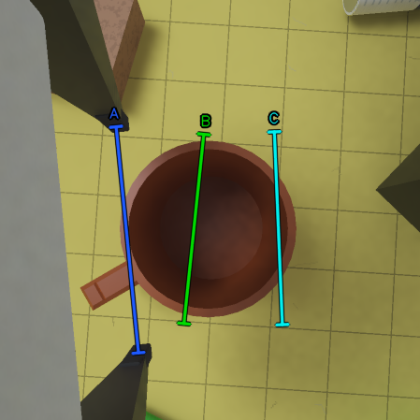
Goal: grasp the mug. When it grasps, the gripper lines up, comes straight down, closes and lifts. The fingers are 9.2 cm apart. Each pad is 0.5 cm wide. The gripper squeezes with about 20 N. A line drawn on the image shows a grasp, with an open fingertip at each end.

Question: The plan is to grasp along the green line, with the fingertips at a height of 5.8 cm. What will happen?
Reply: It's held firmly, and lifts cleanly.
